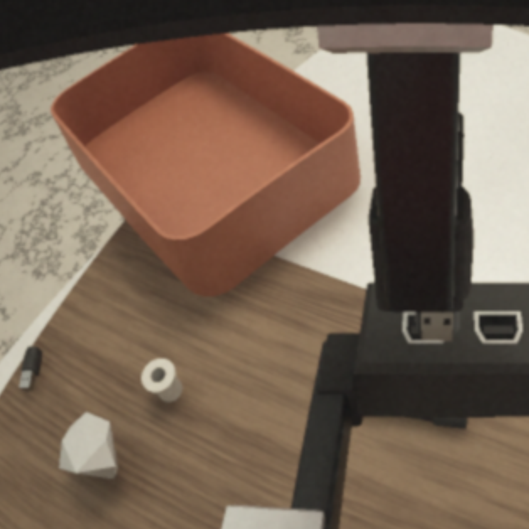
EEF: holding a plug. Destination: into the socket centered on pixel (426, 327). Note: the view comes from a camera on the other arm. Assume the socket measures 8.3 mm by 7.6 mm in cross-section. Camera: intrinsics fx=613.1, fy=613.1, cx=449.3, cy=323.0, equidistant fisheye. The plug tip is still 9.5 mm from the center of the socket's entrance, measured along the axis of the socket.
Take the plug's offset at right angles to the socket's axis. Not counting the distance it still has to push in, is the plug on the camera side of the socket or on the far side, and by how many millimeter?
On the camera side, 9 mm.

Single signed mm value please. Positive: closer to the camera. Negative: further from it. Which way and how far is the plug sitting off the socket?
9

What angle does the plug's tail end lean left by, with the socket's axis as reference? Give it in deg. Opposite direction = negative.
-1
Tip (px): [437, 326]
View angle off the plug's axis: 40°
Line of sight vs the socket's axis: 45°
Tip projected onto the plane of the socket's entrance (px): [438, 360]
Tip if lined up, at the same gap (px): [425, 293]
